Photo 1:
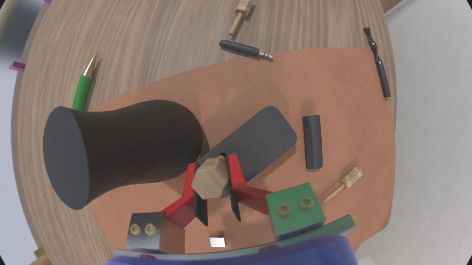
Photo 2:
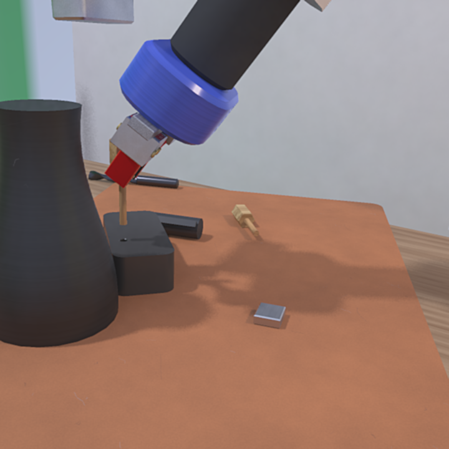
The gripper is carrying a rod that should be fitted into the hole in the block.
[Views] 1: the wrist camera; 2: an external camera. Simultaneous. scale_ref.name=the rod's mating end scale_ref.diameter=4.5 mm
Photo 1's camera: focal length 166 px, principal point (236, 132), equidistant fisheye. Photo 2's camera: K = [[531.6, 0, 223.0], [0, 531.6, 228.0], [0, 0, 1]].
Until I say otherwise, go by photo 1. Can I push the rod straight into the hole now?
Yes. It's lined up and straight, so guide it straight in.
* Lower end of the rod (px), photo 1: (221, 158)
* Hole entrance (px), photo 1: (222, 155)
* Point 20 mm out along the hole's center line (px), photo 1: (219, 161)
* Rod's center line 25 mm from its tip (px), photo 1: (217, 167)
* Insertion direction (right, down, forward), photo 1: [0.01, -0.04, 1.00]
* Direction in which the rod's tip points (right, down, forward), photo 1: [0.01, -0.04, 1.00]
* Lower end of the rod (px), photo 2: (123, 224)
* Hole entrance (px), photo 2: (123, 240)
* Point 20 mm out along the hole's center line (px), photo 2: (122, 210)
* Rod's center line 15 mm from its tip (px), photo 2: (122, 201)
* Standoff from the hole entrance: 11 mm
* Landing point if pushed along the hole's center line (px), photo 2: (123, 240)
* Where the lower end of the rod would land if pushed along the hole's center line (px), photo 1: (222, 155)
